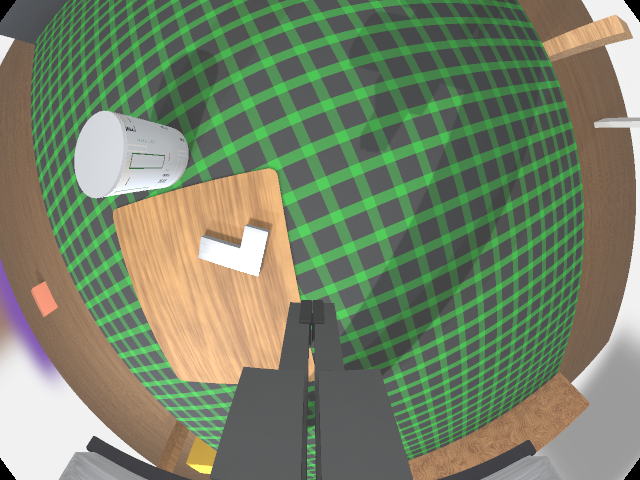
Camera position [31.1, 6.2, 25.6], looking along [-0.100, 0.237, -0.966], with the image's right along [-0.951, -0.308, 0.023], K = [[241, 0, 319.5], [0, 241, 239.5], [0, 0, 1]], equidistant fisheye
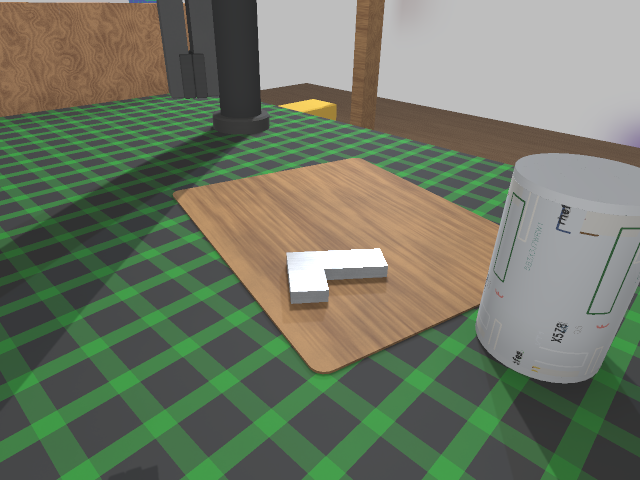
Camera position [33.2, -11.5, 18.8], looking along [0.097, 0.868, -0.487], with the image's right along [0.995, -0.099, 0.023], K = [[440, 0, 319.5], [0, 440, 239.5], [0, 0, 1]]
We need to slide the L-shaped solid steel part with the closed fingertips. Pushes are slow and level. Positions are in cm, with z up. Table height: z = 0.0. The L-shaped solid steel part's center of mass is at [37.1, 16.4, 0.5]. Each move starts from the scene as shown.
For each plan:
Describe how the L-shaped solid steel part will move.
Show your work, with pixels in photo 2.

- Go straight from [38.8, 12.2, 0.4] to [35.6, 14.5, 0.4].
Center of mass: [329, 269]
Path: [360, 304] to [312, 286]
Looking along the push, its line passes 2.4 cm left of the center of mass.
Pushing on the left turns it clockwise.
Answer: It slides, and turns clockwise by about 30° (seen from above).

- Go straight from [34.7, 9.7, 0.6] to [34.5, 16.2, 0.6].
Center of mass: [329, 269]
Path: [303, 328] to [295, 272]
Looking along the push, its line passes 2.6 cm left of the center of mass.
Pushing on the left turns it clockwise.
Answer: It slides, and turns clockwise by about 30° (seen from above).
